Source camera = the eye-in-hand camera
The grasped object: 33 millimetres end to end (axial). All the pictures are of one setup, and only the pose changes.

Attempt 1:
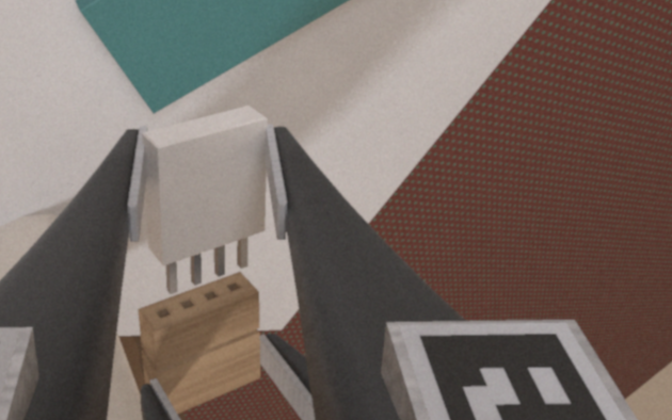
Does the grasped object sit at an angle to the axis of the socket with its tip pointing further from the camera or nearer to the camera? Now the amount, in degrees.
0°
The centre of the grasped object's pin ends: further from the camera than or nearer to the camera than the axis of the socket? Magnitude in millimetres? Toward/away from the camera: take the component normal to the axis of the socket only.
0.7 mm nearer
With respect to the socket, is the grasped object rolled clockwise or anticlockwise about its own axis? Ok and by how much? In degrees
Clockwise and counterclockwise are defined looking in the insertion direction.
1° anticlockwise

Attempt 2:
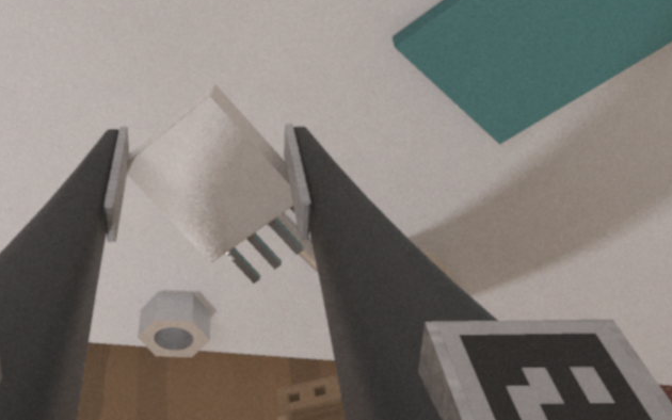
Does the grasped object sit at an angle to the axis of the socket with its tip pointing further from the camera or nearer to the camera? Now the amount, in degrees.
9° nearer
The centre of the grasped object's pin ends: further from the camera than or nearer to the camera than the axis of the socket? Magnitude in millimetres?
0.2 mm further
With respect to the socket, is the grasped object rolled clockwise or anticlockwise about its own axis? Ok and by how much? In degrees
8° clockwise
